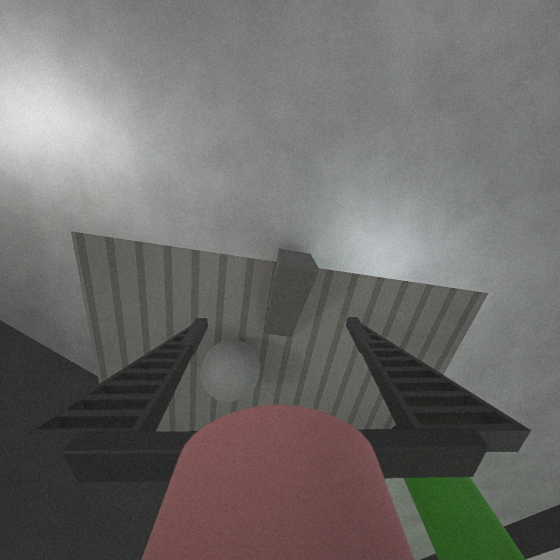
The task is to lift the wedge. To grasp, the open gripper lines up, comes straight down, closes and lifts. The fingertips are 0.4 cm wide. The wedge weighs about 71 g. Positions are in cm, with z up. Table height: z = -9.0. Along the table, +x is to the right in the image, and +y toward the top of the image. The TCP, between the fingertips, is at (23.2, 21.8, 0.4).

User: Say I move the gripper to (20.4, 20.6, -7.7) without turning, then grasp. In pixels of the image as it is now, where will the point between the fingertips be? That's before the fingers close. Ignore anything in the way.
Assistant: (248, 287)

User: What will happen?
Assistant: A finger hits the wedge on the way in.
